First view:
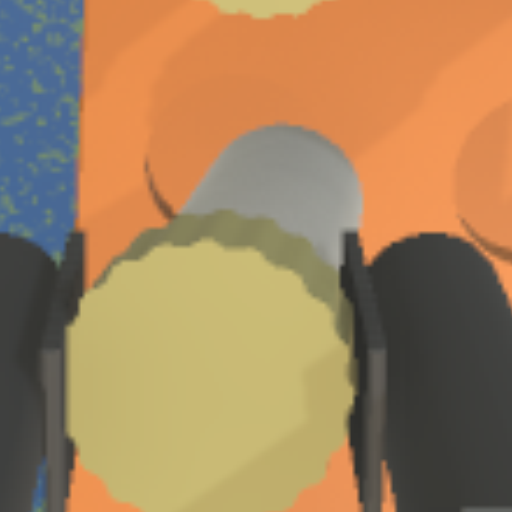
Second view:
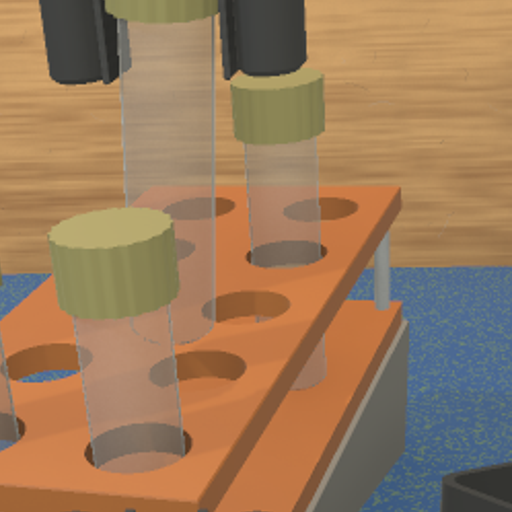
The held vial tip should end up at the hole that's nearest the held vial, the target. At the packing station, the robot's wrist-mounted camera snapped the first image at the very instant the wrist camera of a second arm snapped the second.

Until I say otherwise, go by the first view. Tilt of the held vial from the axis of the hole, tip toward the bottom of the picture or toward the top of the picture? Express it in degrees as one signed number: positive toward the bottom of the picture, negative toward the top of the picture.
5
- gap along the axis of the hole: 10.1 mm
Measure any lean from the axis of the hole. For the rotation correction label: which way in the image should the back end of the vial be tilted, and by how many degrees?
Right, 6°
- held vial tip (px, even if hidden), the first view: (283, 202)
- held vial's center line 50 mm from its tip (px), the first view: (245, 289)
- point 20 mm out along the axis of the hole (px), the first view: (237, 205)
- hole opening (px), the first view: (235, 163)
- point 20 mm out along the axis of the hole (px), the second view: (189, 290)
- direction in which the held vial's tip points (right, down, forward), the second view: [0.02, 0.77, 0.63]
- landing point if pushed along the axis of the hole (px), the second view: (176, 365)
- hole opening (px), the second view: (197, 370)
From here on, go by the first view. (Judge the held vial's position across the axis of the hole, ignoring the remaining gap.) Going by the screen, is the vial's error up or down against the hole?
The error is down on the screen.
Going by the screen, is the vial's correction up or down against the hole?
The correction is up on the screen.
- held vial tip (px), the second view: (172, 326)
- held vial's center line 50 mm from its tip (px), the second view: (168, 117)
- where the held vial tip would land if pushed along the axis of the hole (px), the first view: (280, 181)
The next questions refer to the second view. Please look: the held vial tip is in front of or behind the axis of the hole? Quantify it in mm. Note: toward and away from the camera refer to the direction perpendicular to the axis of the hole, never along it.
behind, 4.0 mm
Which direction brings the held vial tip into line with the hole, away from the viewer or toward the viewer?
toward
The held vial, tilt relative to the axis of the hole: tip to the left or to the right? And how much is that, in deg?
left, 4°
